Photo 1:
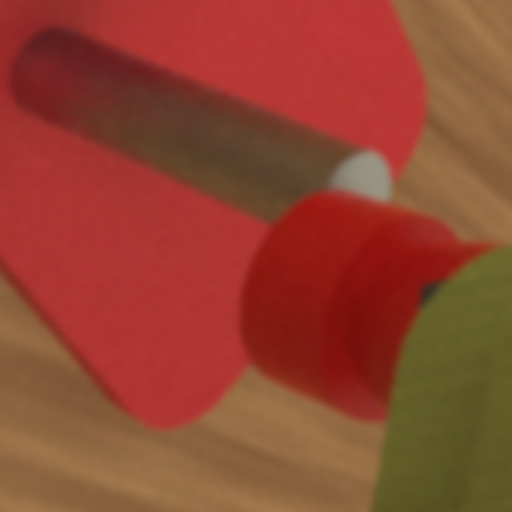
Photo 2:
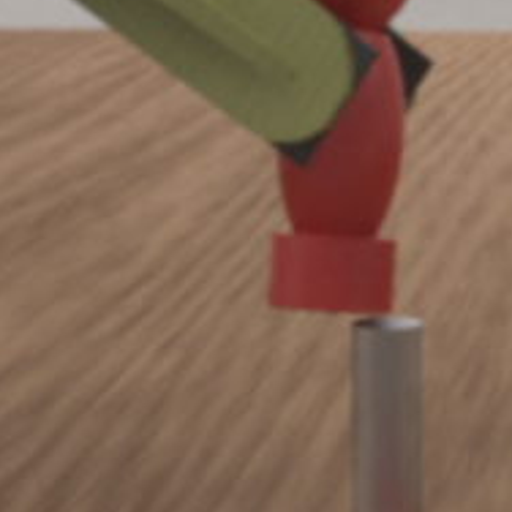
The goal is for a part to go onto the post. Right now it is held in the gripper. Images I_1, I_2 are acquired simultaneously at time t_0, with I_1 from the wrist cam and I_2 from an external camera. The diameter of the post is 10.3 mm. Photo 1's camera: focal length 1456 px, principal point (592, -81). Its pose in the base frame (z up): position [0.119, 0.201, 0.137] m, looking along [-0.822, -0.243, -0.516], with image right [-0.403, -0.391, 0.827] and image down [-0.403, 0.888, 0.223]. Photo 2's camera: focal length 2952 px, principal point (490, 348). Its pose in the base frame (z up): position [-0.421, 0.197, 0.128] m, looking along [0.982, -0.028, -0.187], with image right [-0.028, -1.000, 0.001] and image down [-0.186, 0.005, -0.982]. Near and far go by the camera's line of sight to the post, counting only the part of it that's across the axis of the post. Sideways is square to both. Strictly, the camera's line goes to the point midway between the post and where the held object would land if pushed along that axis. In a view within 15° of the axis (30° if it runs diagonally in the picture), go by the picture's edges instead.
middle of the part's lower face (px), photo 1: (316, 286)
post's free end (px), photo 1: (354, 203)
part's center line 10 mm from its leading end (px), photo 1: (392, 315)
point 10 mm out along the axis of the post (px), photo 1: (434, 238)
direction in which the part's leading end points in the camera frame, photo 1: [-0.79, -0.11, 0.61]
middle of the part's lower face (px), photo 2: (329, 310)
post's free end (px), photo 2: (386, 322)
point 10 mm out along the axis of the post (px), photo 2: (386, 255)
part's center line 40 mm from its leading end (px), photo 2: (346, 36)
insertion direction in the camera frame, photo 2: [0.00, 0.98, 0.19]
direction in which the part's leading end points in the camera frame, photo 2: [-0.06, 1.00, 0.05]
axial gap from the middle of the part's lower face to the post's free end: 1.5 mm
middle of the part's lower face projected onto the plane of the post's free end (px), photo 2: (329, 320)
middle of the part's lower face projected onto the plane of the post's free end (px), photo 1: (305, 280)

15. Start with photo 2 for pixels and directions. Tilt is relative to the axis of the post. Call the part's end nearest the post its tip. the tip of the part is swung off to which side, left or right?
left

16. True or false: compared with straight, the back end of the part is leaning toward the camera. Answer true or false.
false

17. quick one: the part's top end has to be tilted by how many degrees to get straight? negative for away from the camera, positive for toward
+8°

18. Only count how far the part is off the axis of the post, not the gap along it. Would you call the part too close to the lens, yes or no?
No

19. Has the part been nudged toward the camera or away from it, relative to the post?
Away from it

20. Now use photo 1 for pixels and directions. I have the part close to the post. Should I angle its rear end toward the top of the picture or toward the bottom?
Bottom

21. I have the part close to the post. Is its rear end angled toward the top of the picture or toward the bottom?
Top
